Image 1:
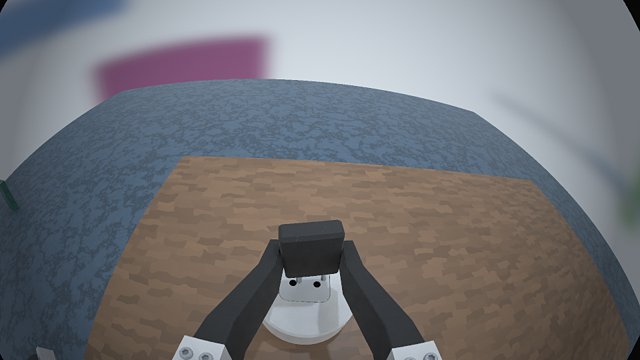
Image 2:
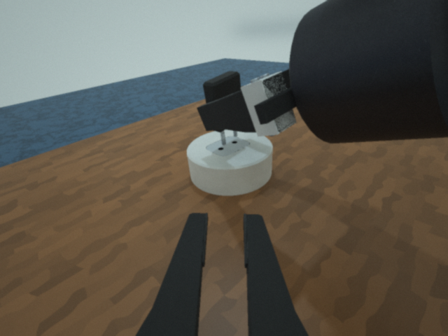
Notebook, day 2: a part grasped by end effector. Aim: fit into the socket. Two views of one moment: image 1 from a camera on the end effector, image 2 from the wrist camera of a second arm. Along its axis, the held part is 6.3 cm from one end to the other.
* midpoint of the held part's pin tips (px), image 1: [311, 280]
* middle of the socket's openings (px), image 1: [305, 283]
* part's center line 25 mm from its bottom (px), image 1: [311, 264]
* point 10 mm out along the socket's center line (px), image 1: [305, 277]
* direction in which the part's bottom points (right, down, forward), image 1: [-0.01, 0.79, 0.61]
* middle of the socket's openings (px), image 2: [227, 145]
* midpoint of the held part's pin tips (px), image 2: [230, 140]
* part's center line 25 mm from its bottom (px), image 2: [226, 117]
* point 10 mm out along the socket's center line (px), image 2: [227, 136]
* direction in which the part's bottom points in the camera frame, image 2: [0.13, 0.81, 0.57]
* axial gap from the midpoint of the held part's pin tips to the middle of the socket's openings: 3.6 mm
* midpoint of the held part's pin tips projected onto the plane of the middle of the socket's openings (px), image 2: [230, 143]
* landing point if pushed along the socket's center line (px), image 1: [311, 282]
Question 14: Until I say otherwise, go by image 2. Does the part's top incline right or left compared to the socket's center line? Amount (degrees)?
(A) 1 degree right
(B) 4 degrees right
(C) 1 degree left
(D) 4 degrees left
D
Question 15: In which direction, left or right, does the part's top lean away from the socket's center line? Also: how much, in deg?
4 degrees left
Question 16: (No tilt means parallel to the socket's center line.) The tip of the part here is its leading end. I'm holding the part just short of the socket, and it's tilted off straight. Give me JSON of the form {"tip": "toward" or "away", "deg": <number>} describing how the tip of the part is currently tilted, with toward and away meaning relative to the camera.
{"tip": "away", "deg": 3}
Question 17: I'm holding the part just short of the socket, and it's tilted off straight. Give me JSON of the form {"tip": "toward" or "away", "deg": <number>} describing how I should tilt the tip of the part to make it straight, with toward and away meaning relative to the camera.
{"tip": "toward", "deg": 3}
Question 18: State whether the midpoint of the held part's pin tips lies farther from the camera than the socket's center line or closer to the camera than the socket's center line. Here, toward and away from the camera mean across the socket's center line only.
farther
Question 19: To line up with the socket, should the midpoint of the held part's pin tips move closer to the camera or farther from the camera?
closer
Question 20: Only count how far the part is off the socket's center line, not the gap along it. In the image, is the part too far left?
No
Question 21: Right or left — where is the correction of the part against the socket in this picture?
Left
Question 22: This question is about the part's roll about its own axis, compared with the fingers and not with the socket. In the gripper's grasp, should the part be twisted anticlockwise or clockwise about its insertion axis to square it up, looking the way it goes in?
Clockwise
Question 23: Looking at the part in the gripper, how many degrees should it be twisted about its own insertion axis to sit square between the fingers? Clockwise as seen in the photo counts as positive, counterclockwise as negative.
8°
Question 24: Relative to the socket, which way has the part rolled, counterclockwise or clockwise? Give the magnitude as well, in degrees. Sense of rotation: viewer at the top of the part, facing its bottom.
8 degrees counterclockwise
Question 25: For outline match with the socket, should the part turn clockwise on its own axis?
yes
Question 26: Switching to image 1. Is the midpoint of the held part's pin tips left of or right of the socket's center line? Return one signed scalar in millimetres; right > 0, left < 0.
4.5
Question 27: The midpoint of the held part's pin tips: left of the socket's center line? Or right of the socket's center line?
right
